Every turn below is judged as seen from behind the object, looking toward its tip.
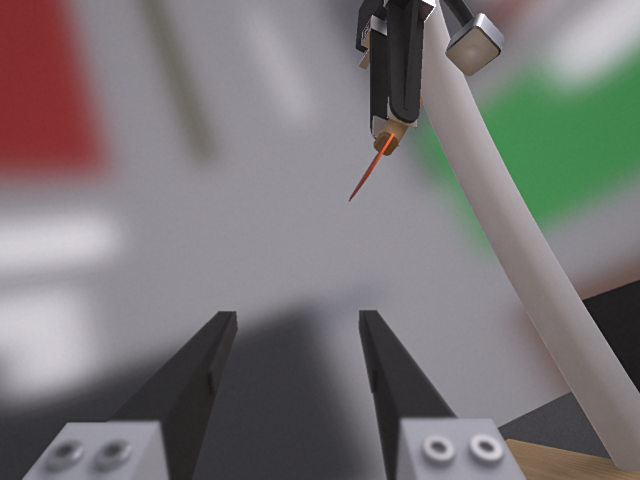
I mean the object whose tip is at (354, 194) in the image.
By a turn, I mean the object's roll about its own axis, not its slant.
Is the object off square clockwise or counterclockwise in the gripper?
Clockwise
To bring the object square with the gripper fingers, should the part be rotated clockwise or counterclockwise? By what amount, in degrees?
Counterclockwise, 4°
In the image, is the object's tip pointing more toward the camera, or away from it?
Toward
